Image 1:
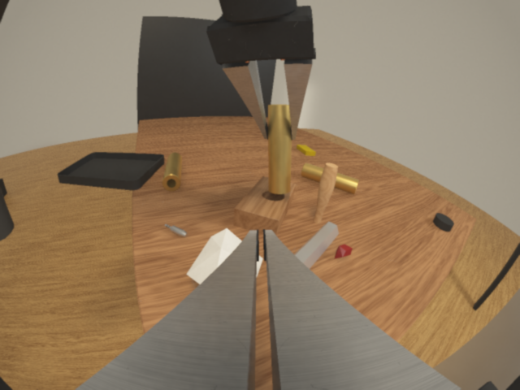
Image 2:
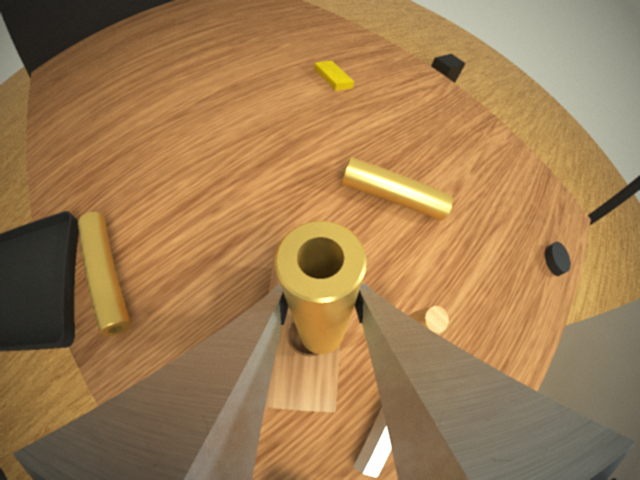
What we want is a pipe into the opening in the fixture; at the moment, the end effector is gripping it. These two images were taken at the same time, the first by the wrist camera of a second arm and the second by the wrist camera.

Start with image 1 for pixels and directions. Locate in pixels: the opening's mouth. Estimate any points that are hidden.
(273, 194)
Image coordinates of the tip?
(279, 190)
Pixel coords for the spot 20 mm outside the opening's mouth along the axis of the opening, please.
(274, 182)
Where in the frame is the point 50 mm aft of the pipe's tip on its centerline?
(279, 156)
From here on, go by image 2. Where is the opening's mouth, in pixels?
(309, 333)
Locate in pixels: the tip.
(322, 333)
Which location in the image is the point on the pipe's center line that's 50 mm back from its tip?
(321, 315)
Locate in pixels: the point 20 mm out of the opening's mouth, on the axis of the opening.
(312, 330)
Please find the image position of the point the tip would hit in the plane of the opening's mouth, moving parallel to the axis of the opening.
(320, 334)
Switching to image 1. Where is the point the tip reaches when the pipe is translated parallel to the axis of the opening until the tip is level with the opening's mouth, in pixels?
(278, 196)
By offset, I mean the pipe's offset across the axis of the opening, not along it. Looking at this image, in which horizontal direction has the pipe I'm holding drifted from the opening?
To the right.
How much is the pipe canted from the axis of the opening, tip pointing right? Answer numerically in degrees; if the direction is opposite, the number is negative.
8
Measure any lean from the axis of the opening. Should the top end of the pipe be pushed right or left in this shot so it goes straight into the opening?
Right.
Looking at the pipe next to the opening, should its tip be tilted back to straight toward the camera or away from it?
Its tip should be tilted back away from the camera.
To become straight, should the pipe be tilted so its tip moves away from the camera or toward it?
It should be tilted so its tip moves away from the camera.
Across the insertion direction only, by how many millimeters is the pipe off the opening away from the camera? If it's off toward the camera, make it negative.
-1.8 mm
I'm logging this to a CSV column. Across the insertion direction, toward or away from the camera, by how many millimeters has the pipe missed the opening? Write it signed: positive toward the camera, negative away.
1.8
